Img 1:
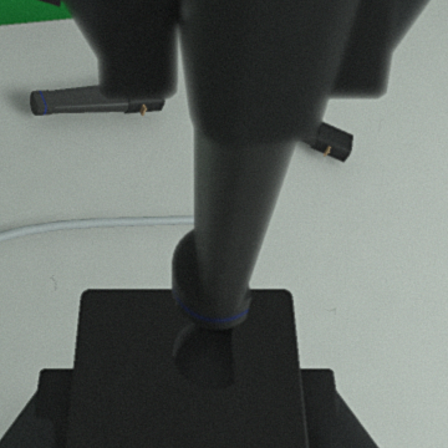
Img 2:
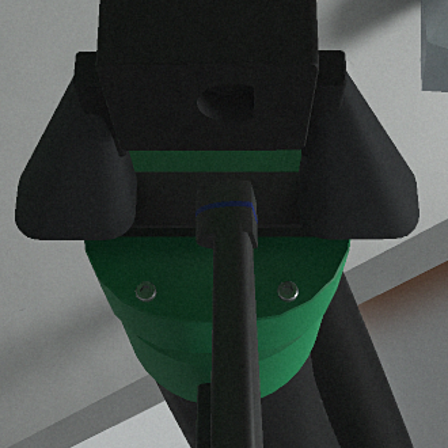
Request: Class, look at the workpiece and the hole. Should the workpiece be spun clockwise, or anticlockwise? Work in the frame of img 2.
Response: clockwise
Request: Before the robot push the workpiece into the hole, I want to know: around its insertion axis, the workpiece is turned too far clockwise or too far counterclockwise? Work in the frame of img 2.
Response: Too far counterclockwise
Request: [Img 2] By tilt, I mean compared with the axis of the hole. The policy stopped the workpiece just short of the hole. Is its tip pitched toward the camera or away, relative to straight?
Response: Its tip is pitched toward the camera.
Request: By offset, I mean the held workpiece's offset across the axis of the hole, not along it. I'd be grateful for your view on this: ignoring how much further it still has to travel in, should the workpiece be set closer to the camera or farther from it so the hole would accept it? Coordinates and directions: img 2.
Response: farther
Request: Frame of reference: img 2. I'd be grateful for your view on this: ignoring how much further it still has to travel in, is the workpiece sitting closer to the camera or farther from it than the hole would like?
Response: closer
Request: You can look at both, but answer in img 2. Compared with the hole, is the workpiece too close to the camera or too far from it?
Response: Too close
